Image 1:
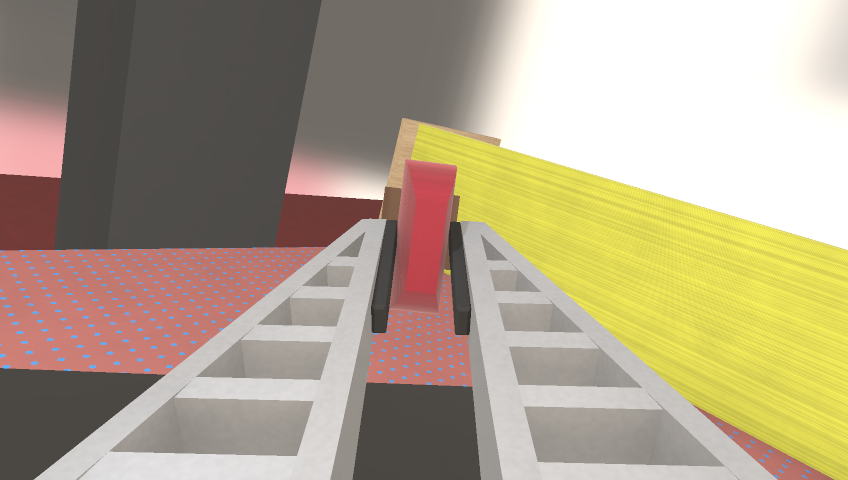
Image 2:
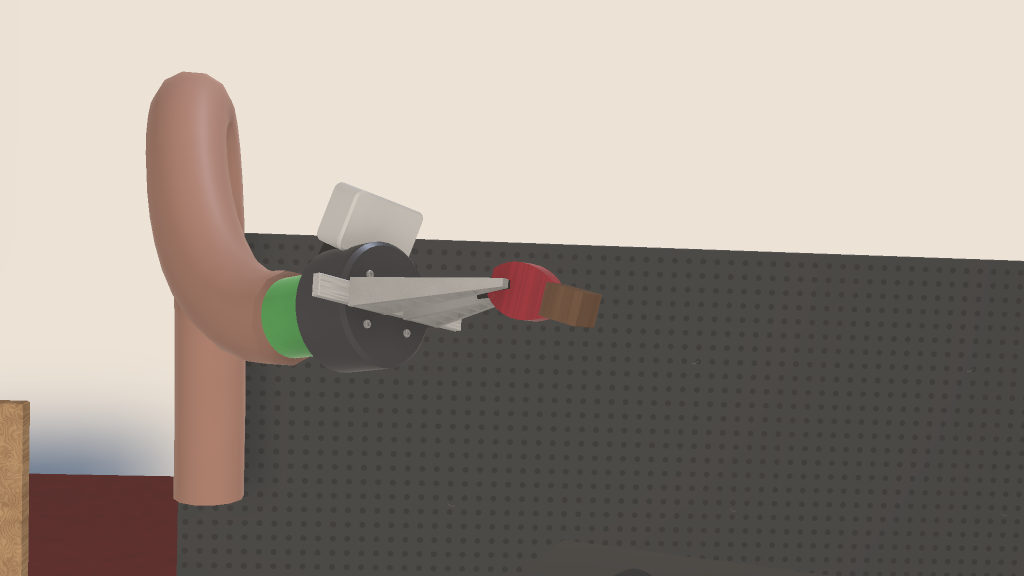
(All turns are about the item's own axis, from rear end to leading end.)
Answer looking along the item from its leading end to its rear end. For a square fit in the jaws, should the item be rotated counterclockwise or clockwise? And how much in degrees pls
6 degrees clockwise
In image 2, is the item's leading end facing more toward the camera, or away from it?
Toward
